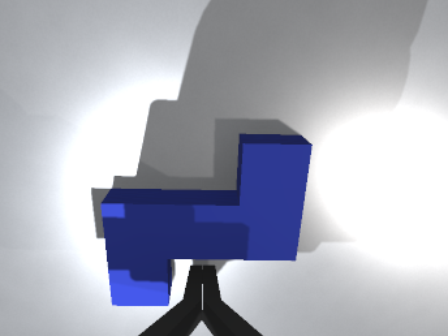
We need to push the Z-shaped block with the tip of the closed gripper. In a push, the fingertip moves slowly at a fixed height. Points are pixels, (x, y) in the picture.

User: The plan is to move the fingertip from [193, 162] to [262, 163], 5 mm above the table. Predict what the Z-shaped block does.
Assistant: It slides, and turns clockwise by about 15° (seen from above).

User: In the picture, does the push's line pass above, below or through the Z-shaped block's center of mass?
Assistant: Above it
